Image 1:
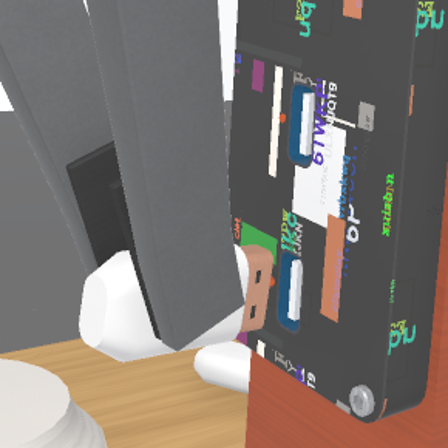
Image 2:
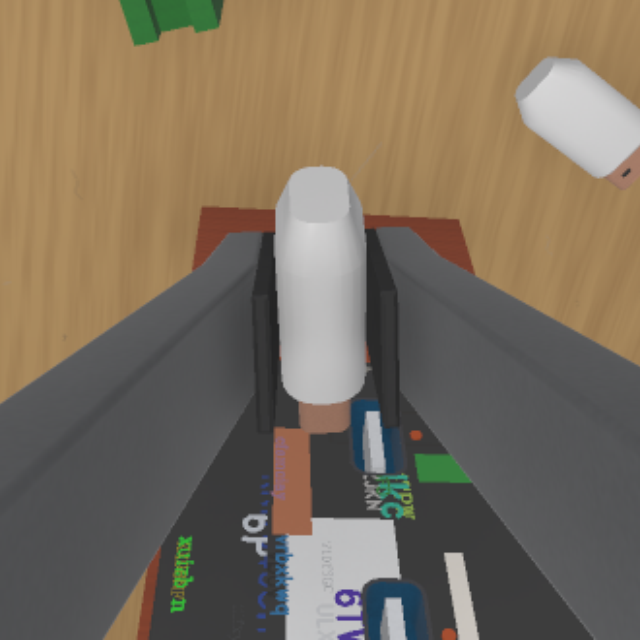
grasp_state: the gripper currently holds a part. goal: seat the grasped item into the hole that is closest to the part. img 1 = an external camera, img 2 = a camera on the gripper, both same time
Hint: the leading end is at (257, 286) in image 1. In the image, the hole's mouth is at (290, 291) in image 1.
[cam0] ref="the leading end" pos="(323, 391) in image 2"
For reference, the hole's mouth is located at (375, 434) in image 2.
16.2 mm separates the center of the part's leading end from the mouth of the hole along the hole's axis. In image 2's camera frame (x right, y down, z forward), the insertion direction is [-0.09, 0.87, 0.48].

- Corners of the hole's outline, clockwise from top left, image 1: (281, 249), (303, 260), (298, 334), (277, 321)
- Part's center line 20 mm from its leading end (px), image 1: (176, 298)
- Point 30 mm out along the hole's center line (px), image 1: (169, 319)
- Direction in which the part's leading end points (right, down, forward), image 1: [0.65, 0.05, 0.75]
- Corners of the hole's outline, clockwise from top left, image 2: (349, 399), (394, 400), (405, 473), (355, 472)
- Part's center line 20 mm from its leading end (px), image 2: (321, 294)
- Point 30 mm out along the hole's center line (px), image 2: (396, 291)
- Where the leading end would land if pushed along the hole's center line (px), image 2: (315, 468)
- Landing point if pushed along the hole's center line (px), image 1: (321, 272)

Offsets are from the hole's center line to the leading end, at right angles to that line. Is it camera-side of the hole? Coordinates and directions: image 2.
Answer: Yes.

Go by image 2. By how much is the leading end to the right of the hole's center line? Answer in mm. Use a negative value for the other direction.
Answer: -9.3

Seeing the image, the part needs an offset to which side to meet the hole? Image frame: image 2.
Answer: The right

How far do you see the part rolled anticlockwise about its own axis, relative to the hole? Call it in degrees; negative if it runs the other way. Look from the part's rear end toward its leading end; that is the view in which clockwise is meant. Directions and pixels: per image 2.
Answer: 0

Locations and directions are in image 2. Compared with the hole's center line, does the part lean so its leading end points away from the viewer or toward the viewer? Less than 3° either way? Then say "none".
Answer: Away

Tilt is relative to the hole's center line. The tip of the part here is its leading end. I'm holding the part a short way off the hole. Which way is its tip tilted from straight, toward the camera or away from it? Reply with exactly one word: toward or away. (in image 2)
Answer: away

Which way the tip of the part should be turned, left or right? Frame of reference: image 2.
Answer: It should be turned to the left.

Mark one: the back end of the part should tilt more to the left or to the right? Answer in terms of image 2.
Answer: right
